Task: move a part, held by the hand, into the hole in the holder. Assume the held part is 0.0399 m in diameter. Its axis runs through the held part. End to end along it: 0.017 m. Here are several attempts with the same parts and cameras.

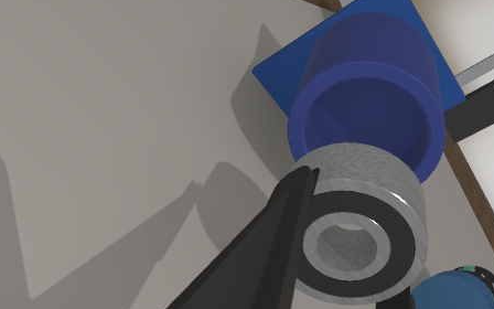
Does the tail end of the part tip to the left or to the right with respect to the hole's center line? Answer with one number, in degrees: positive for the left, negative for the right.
1
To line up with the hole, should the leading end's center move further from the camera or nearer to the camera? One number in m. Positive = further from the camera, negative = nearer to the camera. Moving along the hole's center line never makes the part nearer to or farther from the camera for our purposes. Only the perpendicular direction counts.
-0.0024

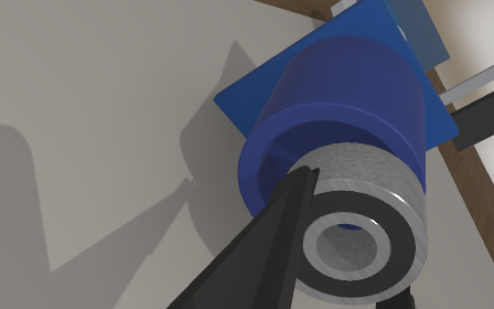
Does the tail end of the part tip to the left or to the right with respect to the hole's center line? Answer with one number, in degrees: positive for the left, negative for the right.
-1
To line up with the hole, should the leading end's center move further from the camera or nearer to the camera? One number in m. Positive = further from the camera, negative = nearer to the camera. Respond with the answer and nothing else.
-0.0030

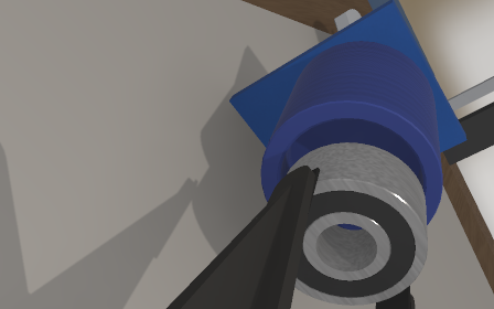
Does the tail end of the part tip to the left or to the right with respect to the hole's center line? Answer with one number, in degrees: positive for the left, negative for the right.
0
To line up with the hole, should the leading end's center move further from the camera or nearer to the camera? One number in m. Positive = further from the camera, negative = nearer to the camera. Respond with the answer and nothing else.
-0.0022

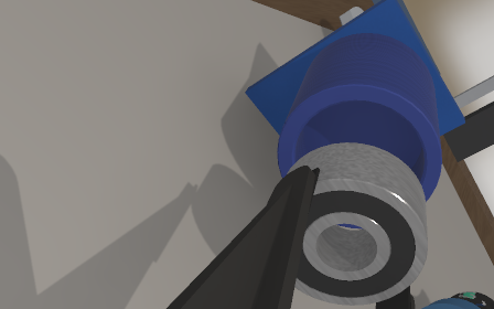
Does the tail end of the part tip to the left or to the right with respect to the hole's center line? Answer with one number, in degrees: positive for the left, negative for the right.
0
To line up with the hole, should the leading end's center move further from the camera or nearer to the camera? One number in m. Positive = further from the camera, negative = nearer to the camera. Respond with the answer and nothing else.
0.0000

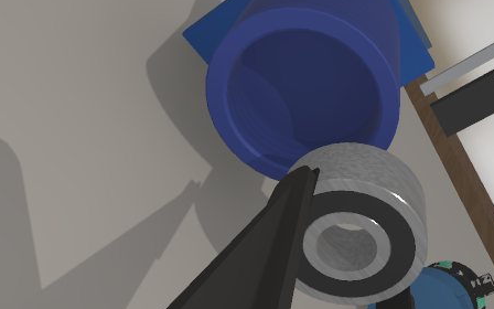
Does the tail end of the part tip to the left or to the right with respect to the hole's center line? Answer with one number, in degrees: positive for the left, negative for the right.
1
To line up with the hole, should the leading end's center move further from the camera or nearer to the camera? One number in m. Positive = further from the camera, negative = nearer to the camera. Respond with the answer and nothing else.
-0.0199

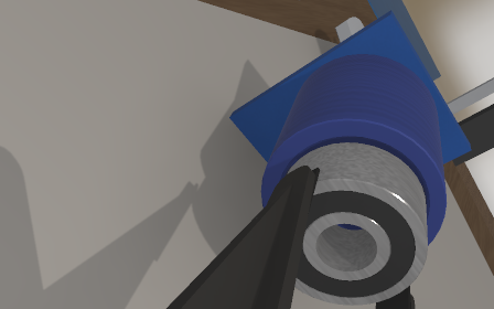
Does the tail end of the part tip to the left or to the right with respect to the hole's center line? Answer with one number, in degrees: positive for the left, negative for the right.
0
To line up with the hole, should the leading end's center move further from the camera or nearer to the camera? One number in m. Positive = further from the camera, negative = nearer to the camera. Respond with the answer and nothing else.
0.0001

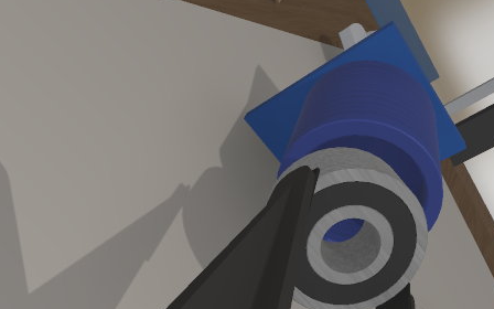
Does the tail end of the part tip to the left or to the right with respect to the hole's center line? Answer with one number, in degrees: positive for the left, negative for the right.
-15
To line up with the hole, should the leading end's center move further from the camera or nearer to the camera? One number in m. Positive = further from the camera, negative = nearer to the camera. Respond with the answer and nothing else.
0.0038

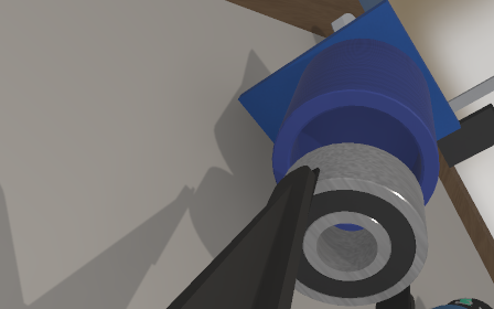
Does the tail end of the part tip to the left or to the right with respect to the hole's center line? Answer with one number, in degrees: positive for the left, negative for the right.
-1
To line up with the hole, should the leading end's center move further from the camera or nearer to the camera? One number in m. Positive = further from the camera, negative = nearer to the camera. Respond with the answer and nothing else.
0.0000
